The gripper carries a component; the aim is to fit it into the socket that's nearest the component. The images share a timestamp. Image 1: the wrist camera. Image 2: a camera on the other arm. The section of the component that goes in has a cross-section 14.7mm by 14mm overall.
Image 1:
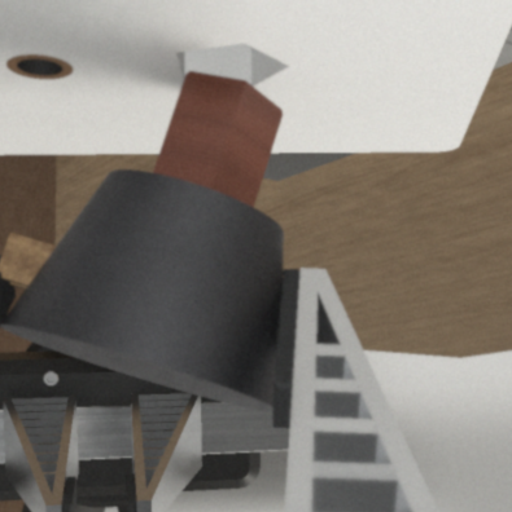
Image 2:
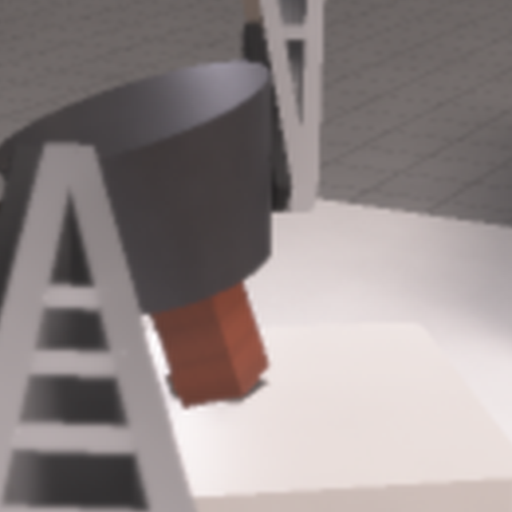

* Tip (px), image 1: [232, 94]
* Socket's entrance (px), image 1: [229, 66]
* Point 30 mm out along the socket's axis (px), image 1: [230, 279]
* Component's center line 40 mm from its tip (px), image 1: [146, 359]
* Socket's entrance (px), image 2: [213, 384]
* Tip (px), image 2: [220, 385]
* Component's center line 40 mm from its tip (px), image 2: [133, 125]
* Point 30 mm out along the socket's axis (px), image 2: [215, 185]
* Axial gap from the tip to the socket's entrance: 2.0 mm
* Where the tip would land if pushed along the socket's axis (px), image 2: [220, 398]
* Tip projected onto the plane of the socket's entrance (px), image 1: [232, 81]
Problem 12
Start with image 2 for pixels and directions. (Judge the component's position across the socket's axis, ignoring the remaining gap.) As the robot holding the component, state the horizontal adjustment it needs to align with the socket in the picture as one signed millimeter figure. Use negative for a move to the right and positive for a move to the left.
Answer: +0.9 mm
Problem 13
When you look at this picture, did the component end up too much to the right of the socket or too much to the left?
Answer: right
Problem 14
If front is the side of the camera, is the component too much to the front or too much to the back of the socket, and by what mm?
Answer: Too much to the front, 5.4 mm.
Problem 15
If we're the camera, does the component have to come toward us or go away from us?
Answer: away from us
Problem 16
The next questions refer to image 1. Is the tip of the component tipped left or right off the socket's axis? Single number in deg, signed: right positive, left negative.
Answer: +18
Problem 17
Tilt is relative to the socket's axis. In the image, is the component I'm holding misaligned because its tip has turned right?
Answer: Yes
